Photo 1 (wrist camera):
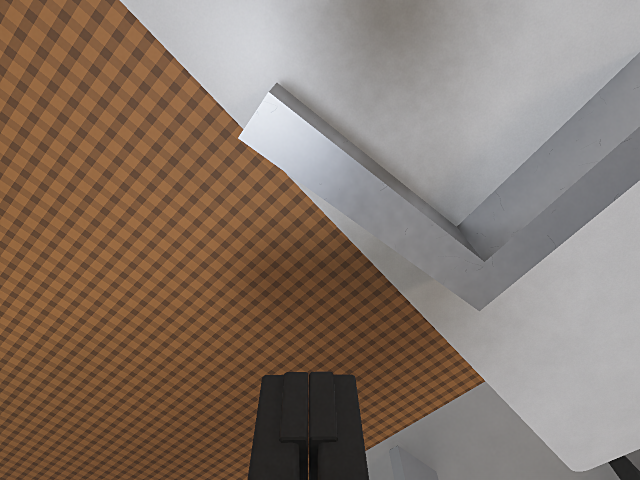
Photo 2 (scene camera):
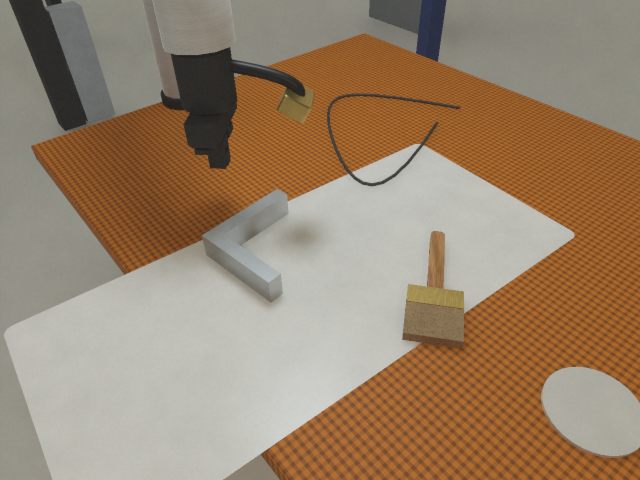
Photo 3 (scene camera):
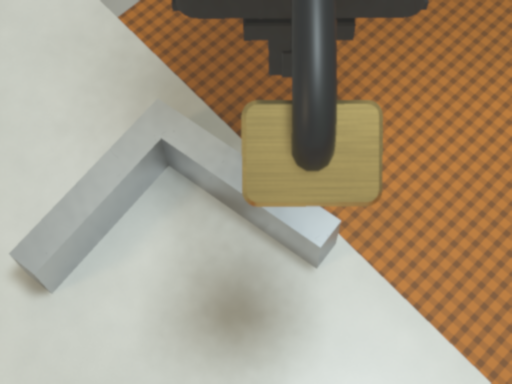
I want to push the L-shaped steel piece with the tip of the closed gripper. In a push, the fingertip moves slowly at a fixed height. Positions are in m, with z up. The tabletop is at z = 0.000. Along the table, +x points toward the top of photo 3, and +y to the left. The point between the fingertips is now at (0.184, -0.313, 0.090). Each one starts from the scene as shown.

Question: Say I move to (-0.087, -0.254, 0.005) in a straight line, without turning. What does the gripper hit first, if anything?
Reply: The paintbrush

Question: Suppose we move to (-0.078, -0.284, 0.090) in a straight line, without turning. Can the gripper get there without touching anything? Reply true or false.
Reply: true

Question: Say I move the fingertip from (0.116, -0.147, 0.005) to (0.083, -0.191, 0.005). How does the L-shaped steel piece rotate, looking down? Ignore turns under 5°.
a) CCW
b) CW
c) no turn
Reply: a

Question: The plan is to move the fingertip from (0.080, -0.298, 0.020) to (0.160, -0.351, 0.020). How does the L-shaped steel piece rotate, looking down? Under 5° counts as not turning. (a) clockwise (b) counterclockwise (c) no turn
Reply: b

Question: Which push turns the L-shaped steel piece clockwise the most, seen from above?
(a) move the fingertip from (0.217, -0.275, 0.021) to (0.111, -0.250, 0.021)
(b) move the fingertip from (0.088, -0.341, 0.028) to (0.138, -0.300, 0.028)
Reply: (a)

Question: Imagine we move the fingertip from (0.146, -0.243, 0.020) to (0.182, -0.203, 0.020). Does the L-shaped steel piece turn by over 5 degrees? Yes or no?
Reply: No
